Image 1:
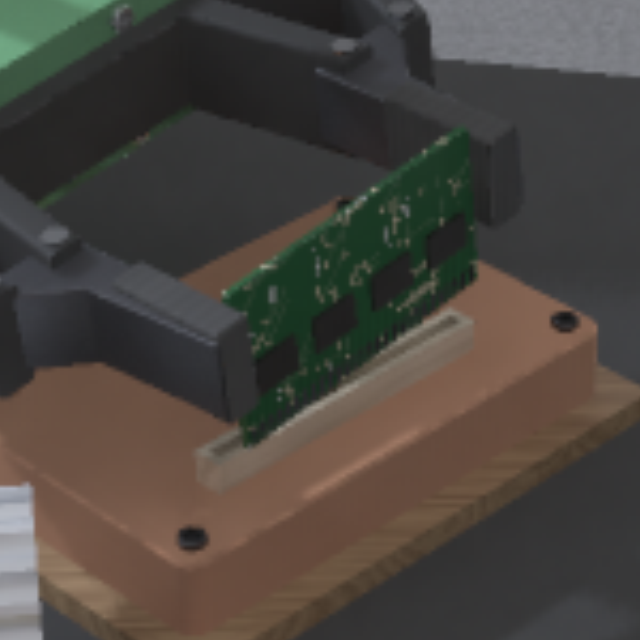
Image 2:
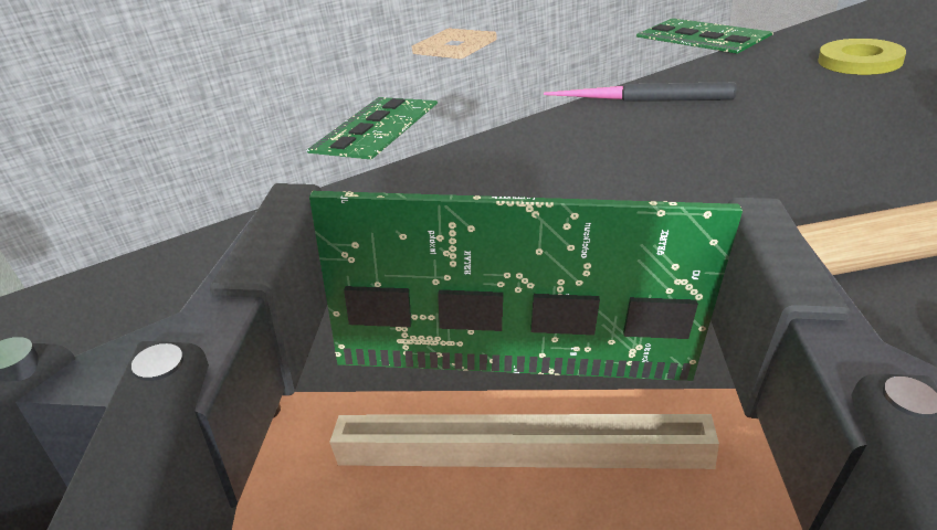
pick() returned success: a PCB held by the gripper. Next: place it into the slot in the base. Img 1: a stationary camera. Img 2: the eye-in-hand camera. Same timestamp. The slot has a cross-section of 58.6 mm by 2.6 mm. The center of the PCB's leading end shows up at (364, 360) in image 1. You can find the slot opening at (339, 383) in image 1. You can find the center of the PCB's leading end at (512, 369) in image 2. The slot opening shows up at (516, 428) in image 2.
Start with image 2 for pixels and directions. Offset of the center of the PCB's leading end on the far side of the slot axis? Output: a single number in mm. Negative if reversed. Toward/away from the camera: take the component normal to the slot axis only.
5.8
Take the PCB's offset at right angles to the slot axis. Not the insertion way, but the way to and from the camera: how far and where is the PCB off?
5.8 mm too far from the camera
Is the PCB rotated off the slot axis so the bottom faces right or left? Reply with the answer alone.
left
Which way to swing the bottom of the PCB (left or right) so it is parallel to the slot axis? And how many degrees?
right, 7 degrees
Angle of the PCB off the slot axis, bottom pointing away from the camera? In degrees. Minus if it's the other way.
1
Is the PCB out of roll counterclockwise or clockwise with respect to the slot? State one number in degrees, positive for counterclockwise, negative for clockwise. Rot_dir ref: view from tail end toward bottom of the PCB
2
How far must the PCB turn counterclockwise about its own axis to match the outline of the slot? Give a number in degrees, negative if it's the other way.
-2
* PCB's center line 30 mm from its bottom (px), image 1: (349, 218)
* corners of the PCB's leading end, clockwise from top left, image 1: (246, 444), (468, 278), (475, 281), (253, 448)
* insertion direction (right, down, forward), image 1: [-0.01, 0.83, 0.56]
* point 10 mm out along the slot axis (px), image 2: (511, 385)
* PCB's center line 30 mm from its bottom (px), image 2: (521, 213)
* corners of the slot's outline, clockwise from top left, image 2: (345, 422), (702, 422), (705, 435), (341, 434)
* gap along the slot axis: 7.5 mm
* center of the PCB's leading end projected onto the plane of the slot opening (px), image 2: (516, 401)
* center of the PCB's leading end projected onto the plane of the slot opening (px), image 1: (364, 396)
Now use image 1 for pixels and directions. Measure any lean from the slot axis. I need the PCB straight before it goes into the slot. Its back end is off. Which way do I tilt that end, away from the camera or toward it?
Away from the camera.
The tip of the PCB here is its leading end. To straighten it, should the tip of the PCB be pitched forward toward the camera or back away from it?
The tip should be pitched forward toward the camera.
